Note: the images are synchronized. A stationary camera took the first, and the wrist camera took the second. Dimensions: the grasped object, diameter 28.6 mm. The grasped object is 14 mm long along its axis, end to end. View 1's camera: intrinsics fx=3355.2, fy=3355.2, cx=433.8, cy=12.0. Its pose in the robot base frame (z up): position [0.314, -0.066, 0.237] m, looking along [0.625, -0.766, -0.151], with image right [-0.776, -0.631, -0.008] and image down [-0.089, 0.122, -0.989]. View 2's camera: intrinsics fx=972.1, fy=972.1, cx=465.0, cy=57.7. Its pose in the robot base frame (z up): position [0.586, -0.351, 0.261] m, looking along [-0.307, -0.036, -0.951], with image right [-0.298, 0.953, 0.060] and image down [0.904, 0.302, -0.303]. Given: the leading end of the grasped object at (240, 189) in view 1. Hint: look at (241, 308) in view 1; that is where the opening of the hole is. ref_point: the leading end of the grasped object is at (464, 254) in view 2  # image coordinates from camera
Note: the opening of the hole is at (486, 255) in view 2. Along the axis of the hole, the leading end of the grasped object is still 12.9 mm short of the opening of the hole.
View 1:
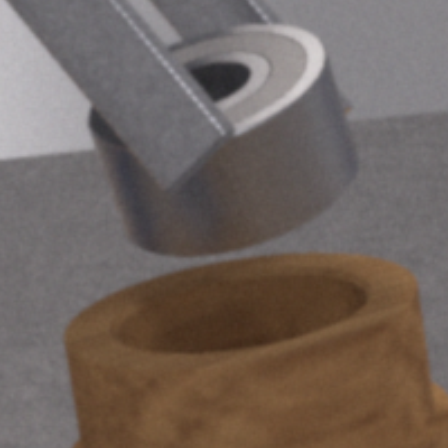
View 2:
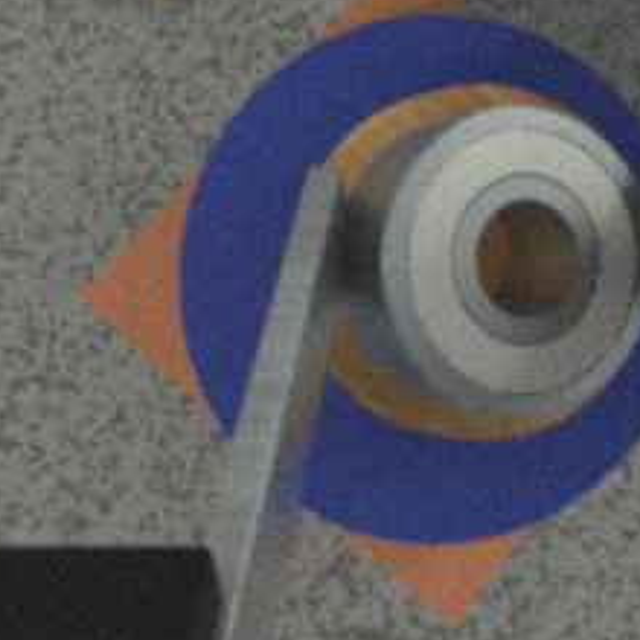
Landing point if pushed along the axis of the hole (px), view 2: (446, 256)

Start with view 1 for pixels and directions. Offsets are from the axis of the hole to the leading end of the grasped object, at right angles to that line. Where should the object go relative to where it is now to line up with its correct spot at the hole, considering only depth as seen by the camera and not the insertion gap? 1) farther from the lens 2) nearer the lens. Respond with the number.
2

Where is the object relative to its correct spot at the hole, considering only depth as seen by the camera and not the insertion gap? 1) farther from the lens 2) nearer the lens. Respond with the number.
1
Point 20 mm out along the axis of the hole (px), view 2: (525, 251)

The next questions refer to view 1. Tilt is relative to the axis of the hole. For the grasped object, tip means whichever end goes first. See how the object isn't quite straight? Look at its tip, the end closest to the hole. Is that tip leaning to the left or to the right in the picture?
Right

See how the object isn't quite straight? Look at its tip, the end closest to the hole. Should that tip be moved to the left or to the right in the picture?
Left
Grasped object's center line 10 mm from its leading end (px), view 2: (508, 257)

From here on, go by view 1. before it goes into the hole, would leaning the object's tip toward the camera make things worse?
no

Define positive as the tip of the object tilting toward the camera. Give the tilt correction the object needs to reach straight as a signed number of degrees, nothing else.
12
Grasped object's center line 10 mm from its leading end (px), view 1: (216, 116)
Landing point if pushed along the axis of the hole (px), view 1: (256, 295)
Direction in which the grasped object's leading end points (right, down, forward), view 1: [0.25, 0.87, 0.42]

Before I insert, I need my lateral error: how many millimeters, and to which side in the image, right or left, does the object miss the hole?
2.0 mm, right

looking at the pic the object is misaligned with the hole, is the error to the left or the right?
to the right
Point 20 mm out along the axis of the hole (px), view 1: (215, 142)
